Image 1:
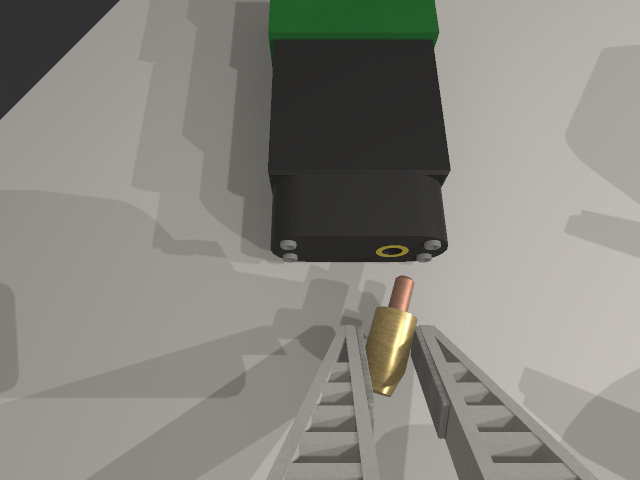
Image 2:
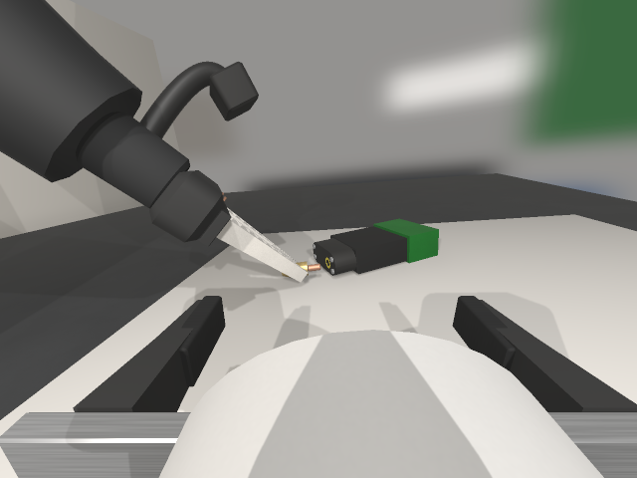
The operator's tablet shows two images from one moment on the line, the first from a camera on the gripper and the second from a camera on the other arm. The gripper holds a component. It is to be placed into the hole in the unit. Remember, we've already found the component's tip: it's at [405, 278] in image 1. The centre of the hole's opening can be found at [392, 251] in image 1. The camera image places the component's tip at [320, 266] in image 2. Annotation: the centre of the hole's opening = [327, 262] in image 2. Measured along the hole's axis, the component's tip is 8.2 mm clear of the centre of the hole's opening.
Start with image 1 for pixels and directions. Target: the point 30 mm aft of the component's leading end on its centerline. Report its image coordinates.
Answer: [378, 382]
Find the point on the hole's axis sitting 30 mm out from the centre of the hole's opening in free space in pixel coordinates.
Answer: [399, 356]
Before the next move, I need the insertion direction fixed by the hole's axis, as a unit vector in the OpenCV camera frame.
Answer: [0.00, -0.92, 0.39]
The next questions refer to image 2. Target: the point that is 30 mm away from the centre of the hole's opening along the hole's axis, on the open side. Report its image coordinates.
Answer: [294, 271]
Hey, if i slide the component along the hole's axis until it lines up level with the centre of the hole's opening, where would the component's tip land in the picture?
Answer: [329, 264]
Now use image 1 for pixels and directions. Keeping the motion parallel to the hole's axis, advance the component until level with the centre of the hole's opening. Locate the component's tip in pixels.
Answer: [403, 251]
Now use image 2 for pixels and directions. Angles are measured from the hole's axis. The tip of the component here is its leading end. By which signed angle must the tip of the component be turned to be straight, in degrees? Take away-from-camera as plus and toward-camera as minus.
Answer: +17°
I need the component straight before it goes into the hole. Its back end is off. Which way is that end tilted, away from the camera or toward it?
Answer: Away from the camera.
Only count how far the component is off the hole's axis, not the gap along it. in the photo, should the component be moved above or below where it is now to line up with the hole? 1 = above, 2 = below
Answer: 1
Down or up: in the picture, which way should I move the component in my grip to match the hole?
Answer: up
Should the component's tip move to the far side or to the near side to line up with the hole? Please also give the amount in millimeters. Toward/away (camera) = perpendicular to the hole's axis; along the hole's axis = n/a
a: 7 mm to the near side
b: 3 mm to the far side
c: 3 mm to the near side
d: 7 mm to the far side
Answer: b
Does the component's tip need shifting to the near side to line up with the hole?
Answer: No
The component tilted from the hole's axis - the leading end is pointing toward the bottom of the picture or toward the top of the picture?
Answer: Down
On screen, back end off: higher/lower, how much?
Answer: Higher, 7°
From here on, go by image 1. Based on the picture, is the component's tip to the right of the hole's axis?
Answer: Yes
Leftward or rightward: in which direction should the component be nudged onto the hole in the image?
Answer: Leftward
